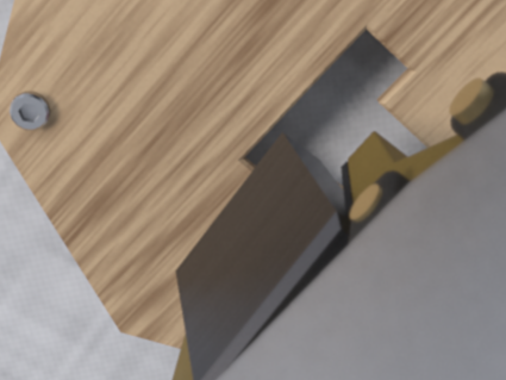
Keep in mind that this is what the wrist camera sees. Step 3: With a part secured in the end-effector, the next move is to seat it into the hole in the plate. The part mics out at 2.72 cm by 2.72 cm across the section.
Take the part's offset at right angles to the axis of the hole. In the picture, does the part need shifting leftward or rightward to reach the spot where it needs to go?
It needs shifting rightward.
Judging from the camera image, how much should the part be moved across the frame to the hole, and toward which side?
16.0 mm toward the right
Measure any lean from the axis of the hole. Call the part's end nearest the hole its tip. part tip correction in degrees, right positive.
7
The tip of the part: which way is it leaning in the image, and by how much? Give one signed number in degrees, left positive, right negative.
7°
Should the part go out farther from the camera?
No
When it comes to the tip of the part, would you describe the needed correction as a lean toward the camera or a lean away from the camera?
Toward
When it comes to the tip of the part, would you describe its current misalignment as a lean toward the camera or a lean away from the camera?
Away
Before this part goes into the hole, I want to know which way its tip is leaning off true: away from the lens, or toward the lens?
Away from the lens
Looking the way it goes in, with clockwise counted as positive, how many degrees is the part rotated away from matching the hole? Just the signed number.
-4
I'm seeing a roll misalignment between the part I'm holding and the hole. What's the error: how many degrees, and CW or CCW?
4° CCW
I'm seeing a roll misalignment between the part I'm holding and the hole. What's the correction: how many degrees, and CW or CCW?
4° CW
